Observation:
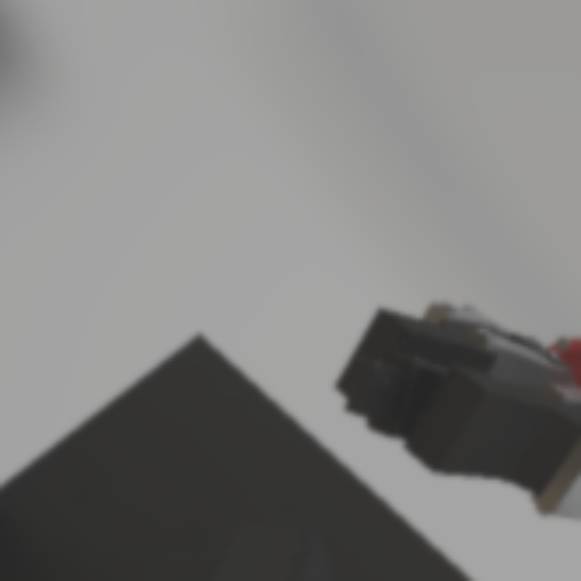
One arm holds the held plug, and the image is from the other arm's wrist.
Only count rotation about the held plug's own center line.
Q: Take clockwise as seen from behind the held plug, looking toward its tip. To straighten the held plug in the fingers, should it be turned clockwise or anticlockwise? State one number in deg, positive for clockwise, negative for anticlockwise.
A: -17
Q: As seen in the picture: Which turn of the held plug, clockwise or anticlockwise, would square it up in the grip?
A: clockwise
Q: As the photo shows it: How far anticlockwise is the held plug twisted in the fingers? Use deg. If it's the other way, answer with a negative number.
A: +17
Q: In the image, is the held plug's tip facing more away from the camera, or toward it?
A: toward
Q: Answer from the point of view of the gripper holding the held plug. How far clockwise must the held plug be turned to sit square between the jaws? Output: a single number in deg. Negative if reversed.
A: -17
